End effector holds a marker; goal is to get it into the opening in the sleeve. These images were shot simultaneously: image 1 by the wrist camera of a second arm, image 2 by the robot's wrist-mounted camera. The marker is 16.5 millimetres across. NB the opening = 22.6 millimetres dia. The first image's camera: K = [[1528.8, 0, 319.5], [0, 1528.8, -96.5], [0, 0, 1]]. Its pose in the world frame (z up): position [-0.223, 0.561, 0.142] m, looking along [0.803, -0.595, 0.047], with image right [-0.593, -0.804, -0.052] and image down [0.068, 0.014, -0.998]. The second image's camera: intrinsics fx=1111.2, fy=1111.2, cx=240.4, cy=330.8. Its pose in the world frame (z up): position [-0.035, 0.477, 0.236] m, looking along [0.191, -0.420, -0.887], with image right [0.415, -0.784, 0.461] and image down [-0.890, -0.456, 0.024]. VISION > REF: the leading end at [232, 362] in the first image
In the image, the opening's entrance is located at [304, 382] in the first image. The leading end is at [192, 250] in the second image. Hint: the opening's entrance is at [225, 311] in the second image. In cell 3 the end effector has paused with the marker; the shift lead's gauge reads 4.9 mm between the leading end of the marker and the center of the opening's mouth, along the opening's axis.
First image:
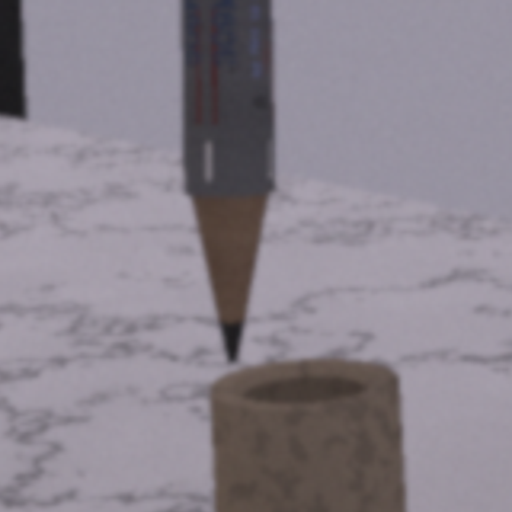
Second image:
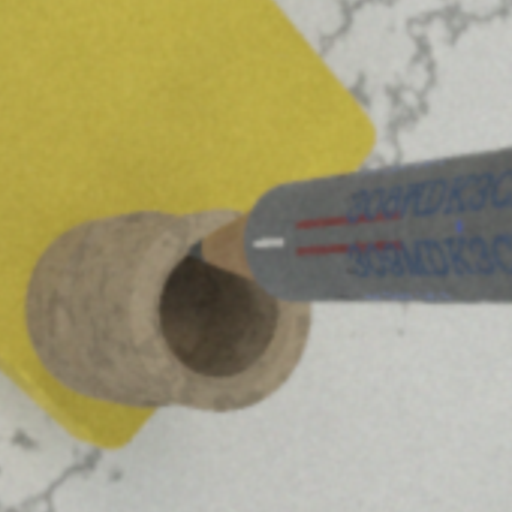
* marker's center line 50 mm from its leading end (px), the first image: [227, 77]
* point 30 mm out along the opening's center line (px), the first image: [296, 213]
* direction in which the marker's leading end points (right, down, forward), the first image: [0.02, 0.99, -0.10]
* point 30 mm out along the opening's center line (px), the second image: [318, 312]
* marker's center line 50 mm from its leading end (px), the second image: [389, 235]
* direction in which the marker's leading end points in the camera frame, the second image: [-0.51, -0.03, 0.86]
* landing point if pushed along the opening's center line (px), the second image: [179, 251]
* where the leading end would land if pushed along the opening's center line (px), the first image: [234, 391]
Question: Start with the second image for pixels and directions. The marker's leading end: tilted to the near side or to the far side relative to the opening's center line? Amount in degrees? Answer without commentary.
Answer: near side, 3°
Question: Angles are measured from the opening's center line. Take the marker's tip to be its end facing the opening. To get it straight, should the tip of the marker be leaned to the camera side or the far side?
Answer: Lean it 3° to the far side.
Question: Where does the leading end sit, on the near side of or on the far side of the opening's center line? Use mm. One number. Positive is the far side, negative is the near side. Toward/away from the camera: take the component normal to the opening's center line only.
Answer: -8
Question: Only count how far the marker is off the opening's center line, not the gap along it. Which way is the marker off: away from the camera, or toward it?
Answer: toward
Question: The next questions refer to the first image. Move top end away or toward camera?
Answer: toward
